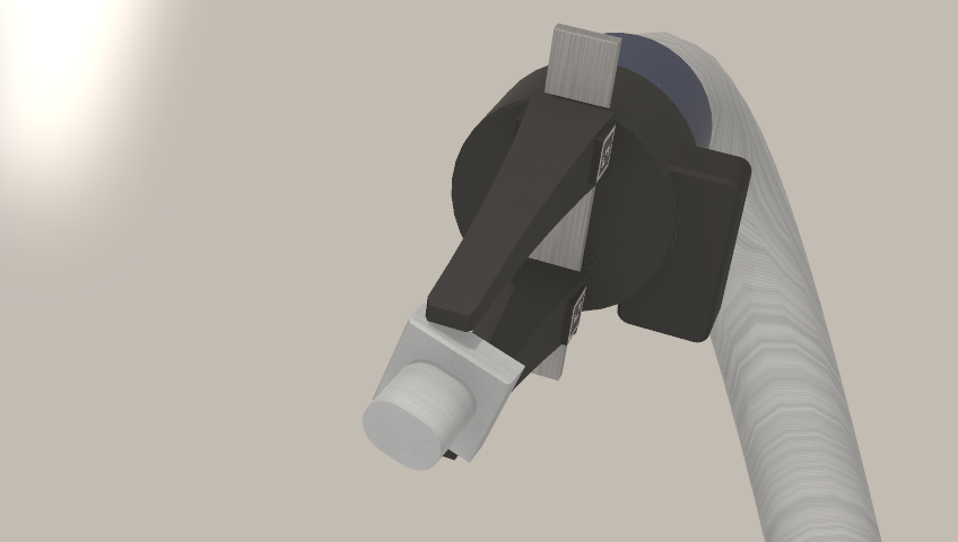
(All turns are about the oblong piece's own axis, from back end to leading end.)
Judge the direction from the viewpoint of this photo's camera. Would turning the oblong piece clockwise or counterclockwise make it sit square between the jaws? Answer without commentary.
Counterclockwise

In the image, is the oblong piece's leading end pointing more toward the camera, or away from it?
Toward
